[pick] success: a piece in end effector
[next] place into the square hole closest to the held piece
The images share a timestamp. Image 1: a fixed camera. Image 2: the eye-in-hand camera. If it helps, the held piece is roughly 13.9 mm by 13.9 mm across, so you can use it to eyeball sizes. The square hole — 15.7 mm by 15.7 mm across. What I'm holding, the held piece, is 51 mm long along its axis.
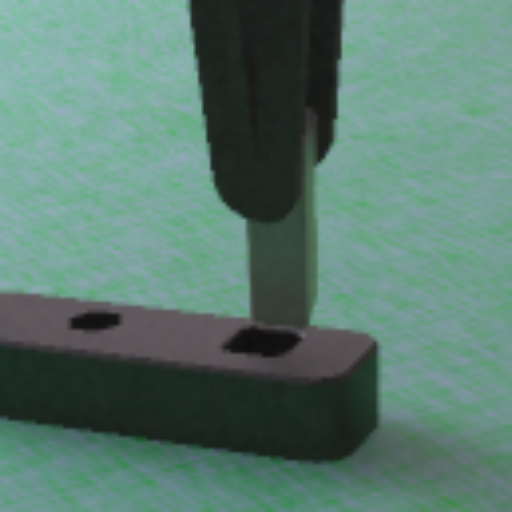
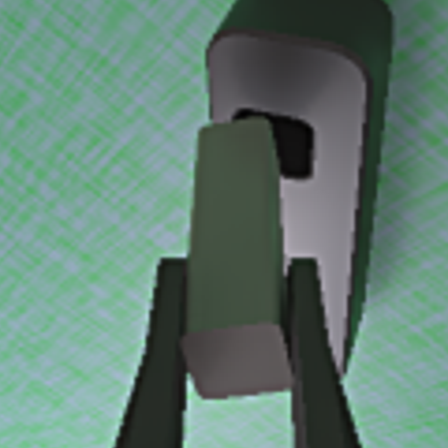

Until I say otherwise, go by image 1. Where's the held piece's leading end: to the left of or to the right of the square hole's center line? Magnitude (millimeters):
5.4 mm right

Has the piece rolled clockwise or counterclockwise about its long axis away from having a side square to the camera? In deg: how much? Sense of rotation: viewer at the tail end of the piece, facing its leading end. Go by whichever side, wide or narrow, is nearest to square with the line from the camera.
Unclear from this view: probably between 19° clockwise and 13° counterclockwise. A closer look or another angle would help.

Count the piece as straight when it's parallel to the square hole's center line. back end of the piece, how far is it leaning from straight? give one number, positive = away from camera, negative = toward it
-21°

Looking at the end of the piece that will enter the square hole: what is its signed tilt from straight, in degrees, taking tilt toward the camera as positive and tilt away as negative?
-21°

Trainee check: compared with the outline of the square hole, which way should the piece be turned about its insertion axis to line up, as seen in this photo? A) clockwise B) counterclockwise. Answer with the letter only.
A

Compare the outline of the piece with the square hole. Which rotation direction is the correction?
Clockwise

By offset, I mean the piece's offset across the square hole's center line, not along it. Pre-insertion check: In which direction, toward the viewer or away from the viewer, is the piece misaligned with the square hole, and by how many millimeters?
Away from the viewer, 2.5 mm

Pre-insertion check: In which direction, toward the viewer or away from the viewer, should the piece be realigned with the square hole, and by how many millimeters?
Toward the viewer, 2.5 mm

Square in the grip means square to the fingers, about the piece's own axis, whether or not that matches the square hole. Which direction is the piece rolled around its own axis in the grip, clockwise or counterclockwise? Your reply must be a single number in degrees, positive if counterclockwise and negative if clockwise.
10
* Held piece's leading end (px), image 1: (284, 306)
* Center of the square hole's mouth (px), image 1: (262, 341)
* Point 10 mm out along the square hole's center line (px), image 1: (261, 300)
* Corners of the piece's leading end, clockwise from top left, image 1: (261, 283), (319, 289), (307, 329), (249, 322)
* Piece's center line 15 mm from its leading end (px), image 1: (282, 256)
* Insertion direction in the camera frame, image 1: [0.05, 0.85, 0.52]
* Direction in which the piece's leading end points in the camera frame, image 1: [0.05, 0.60, 0.80]
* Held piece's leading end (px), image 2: (238, 151)
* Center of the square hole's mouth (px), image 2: (273, 145)
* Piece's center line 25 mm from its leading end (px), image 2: (238, 237)
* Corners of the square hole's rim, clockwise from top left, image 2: (234, 107), (312, 123), (310, 182), (237, 165)
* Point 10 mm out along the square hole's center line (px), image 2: (257, 179)
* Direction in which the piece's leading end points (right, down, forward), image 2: [0.02, -0.53, 0.85]
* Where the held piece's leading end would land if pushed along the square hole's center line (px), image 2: (251, 126)
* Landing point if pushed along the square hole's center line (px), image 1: (285, 336)
